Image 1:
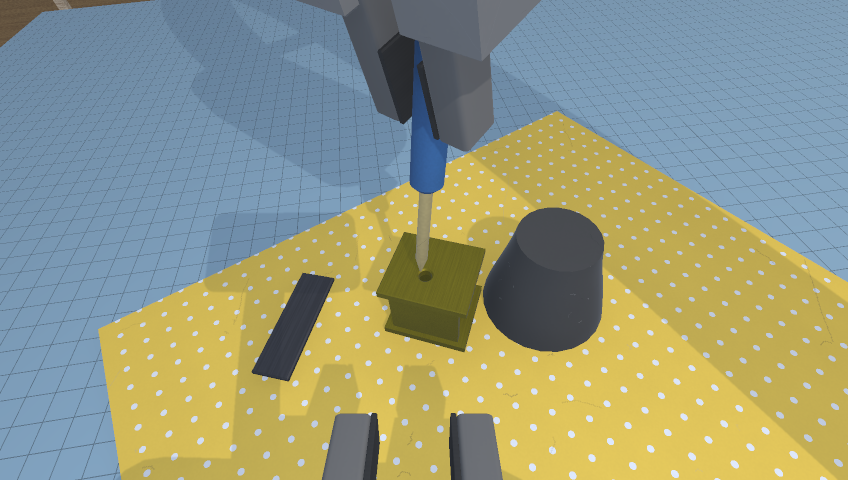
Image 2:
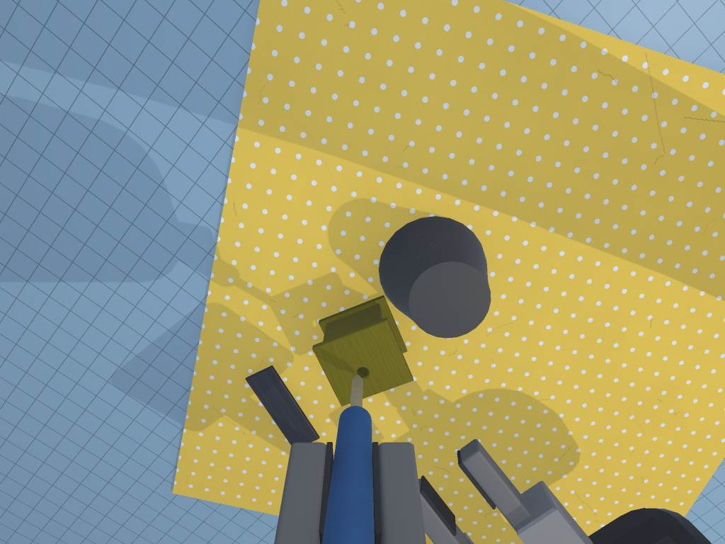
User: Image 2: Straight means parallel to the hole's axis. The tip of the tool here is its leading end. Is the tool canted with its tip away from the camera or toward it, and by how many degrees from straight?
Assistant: Tip away from the camera, 9.8°
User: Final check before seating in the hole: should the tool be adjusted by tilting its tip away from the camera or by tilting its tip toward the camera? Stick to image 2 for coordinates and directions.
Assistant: It should be adjusted by tilting its tip 9.8° toward the camera.
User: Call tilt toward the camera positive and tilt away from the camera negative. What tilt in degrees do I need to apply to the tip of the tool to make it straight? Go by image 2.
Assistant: +9.8°
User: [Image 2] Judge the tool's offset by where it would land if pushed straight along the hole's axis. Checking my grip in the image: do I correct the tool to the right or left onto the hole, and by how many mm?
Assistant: Right, 2.0 mm
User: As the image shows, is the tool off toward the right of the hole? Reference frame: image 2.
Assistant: No
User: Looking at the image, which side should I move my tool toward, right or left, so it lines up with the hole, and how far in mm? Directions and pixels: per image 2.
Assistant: Right, 2.0 mm
